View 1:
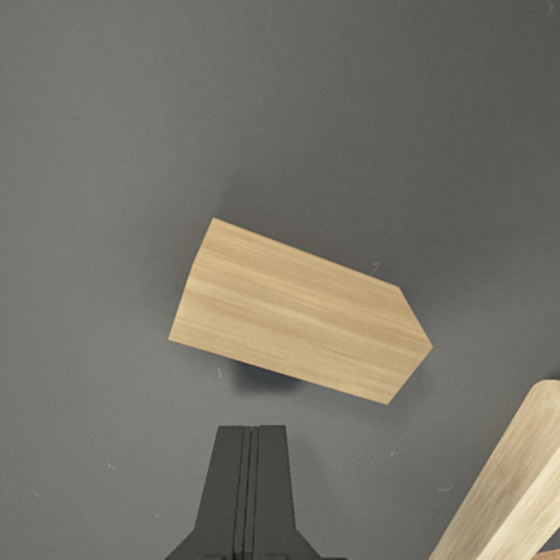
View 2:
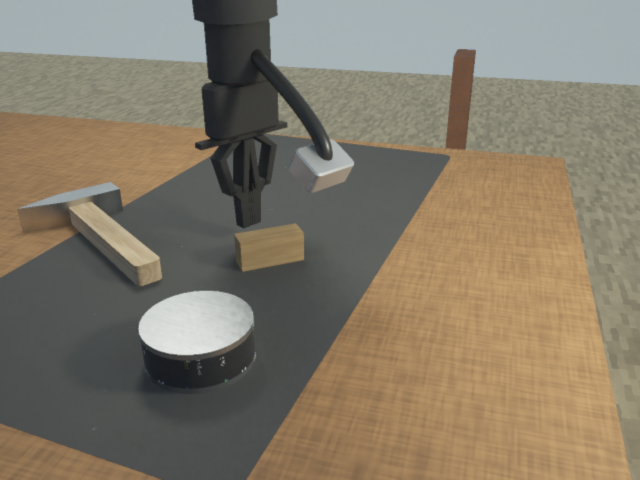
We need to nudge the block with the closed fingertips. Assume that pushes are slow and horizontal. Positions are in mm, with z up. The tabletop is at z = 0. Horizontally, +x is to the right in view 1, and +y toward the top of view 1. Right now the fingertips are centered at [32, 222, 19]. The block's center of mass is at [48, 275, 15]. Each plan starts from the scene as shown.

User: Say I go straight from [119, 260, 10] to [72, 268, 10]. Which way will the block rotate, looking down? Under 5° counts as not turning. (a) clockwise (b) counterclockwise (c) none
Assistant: c

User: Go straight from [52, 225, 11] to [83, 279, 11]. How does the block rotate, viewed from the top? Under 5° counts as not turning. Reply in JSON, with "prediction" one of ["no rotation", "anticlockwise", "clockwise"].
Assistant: {"prediction": "anticlockwise"}

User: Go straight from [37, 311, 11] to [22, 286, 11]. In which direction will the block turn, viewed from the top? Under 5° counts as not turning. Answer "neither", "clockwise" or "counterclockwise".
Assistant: counterclockwise

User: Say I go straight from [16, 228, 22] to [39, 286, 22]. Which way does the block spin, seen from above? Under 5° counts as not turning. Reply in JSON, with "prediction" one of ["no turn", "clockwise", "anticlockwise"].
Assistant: {"prediction": "clockwise"}

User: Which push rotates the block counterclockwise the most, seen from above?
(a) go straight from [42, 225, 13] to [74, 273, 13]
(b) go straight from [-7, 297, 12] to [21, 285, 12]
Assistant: (a)

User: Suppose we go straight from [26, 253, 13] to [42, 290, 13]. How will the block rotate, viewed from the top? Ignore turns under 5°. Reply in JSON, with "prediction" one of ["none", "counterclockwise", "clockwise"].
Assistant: {"prediction": "clockwise"}

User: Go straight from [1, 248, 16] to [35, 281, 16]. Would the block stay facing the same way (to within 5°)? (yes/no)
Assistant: no

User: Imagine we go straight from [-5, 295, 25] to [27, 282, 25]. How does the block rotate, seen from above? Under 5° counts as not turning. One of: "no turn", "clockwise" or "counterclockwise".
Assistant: no turn

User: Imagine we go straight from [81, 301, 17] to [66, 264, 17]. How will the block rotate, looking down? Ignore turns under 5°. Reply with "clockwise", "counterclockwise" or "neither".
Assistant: clockwise

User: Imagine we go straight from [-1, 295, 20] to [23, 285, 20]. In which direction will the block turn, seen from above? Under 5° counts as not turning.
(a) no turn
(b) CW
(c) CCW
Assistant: a

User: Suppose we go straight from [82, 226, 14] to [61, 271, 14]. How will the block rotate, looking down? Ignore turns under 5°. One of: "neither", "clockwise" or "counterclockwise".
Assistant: counterclockwise

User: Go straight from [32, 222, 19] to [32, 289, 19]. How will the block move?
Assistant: It slides, and turns clockwise by about 35° (seen from above).

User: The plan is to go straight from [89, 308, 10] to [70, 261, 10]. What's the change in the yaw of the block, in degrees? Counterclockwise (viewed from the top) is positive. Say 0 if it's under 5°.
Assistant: -40
